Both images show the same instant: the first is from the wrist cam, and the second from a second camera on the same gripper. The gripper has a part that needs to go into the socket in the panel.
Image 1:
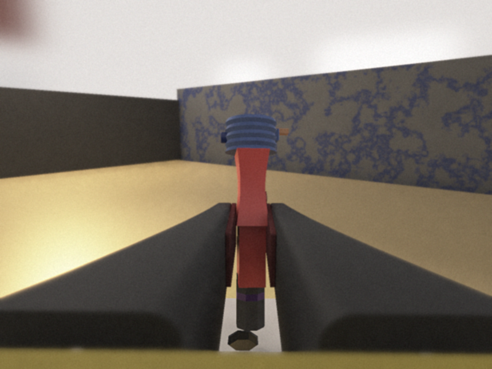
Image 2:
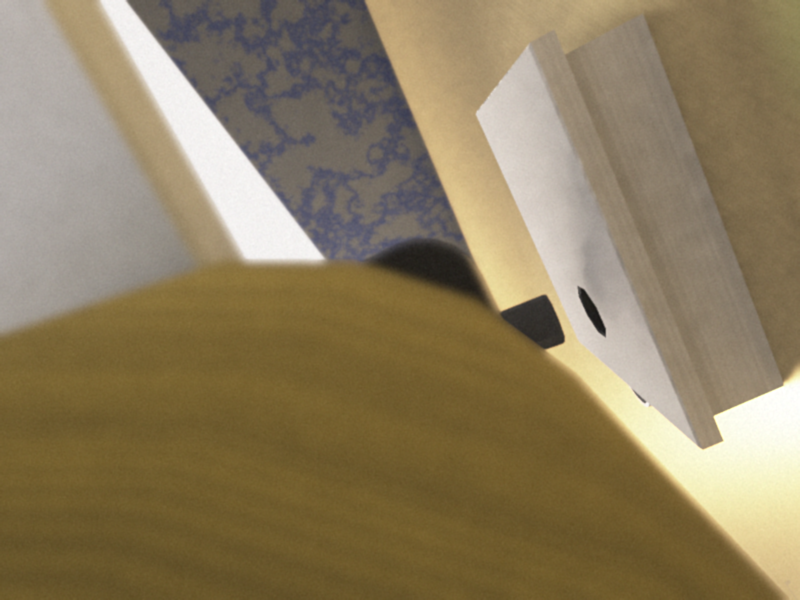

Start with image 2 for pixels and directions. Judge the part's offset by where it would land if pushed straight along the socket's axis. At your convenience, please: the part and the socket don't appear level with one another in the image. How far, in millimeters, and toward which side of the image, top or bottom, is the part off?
Toward the top, 2.0 mm

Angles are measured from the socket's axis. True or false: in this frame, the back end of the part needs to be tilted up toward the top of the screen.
False

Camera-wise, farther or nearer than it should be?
Nearer

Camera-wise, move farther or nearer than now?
Farther

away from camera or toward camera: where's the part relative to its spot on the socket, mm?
toward camera, 2.7 mm

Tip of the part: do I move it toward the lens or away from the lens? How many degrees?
Away from the lens, 13°

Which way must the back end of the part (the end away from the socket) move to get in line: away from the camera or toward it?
Toward it

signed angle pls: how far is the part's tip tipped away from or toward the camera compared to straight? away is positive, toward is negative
-13°
